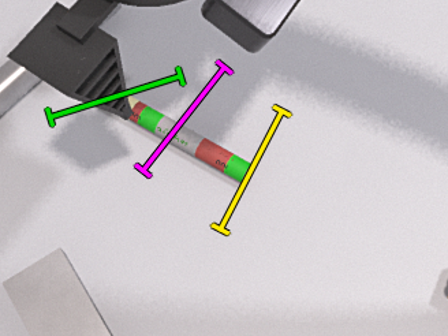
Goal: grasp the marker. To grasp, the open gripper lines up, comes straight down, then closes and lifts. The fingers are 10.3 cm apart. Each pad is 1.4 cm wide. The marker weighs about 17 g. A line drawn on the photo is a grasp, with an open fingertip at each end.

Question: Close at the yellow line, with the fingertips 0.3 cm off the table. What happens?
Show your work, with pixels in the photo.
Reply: Open fingertips: [220, 229] and [282, 111]
Way in: clear.
The fingers overlap it by 1.3 cm from their tips.
Width at the pads: 1.5 cm
Once gripped, the pads press on it head-on.
Weight: about 17 g
Center of mass: [168, 129], 6.8 cm horizontally from the middle of where it's gripped
The pads can hold that.
Answer: It's held firmly, and lifts cleanly.
